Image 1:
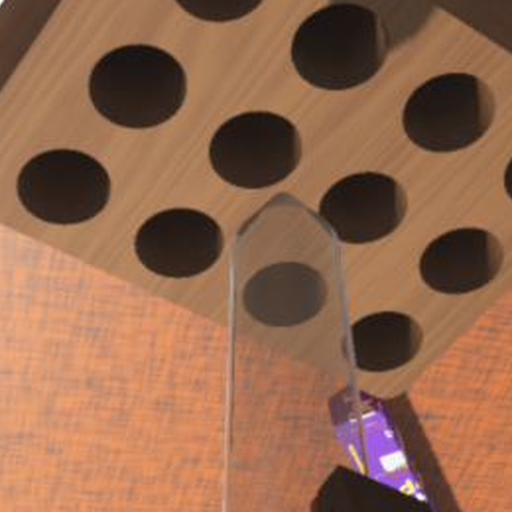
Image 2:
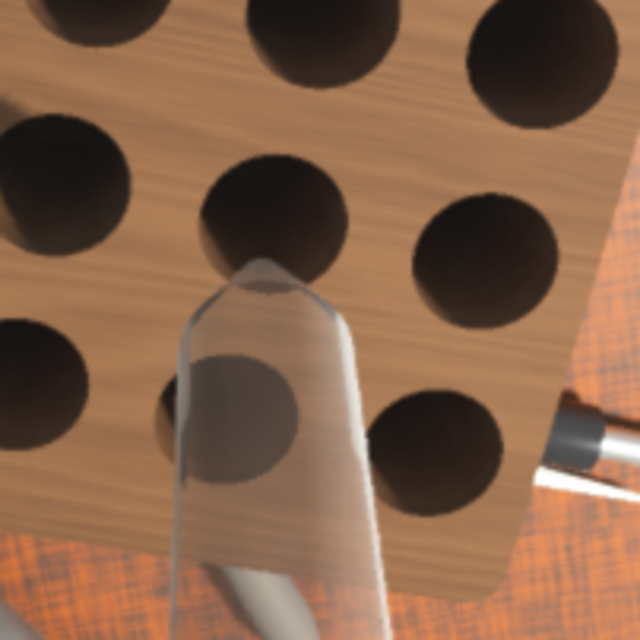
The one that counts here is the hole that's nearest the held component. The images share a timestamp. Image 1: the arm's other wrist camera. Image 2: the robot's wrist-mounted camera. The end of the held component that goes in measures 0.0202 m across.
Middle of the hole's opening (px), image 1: [255, 150]
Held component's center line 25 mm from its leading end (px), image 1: [286, 273]
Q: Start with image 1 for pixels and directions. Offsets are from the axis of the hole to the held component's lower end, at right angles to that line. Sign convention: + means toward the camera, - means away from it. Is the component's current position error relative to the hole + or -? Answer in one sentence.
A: The error is +.
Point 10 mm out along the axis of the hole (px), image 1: [260, 177]
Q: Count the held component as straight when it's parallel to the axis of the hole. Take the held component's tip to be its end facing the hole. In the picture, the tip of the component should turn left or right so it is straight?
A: left
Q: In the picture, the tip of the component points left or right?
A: right
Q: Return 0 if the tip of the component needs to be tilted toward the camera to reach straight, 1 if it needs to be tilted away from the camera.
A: 0
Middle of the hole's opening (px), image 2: [273, 224]
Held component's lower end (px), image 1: [283, 202]
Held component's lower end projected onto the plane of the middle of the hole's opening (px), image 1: [270, 139]
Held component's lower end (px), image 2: [261, 276]
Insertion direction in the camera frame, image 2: [-0.05, -0.30, 0.95]
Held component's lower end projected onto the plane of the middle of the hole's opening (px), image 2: [246, 211]
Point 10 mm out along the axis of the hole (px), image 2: [280, 251]
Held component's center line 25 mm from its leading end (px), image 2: [267, 389]
